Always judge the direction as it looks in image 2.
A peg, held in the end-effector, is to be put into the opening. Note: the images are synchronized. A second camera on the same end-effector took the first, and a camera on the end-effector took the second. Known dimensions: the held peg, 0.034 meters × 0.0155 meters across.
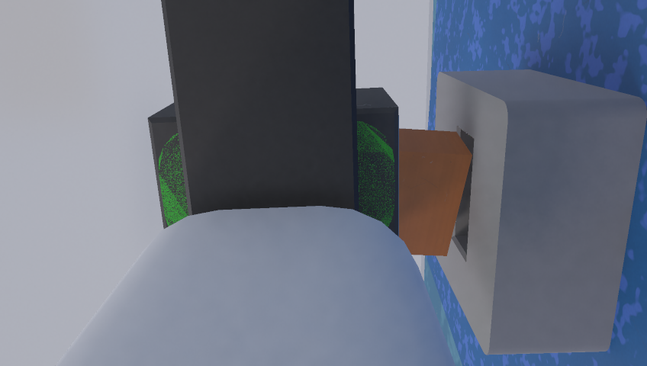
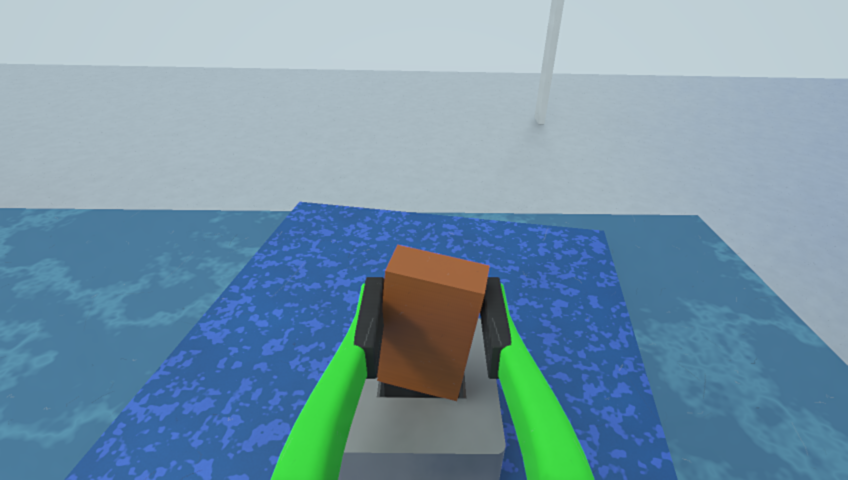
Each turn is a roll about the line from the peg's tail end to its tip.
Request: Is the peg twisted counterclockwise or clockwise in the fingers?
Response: Clockwise
